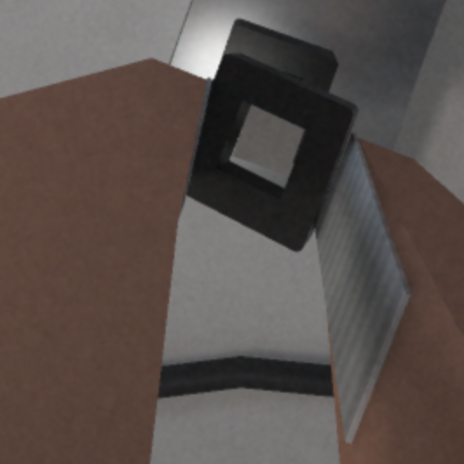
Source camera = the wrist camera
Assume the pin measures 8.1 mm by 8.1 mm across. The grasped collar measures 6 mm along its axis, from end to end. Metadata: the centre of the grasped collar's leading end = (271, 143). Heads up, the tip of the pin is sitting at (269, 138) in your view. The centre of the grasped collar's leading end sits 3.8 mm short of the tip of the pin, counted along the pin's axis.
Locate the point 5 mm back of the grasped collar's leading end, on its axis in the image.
(263, 147)
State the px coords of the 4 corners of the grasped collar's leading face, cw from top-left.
(236, 50), (360, 106), (309, 242), (185, 178)
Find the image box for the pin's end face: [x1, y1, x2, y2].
[232, 101, 307, 175]
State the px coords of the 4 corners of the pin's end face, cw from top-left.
(252, 101), (307, 120), (287, 175), (232, 156)
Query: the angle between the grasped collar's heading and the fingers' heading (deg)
18.6°
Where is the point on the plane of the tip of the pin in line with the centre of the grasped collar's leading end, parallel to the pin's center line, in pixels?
(271, 133)
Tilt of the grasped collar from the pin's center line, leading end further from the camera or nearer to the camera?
further
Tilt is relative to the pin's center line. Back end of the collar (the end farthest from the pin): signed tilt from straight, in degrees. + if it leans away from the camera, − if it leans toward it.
-13.6°
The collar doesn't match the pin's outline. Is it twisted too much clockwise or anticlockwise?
clockwise
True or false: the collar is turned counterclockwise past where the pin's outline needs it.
False
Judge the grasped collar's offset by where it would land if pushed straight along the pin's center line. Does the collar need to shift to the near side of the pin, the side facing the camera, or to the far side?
far
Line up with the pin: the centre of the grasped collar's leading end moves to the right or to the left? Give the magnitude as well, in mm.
left, 0.2 mm
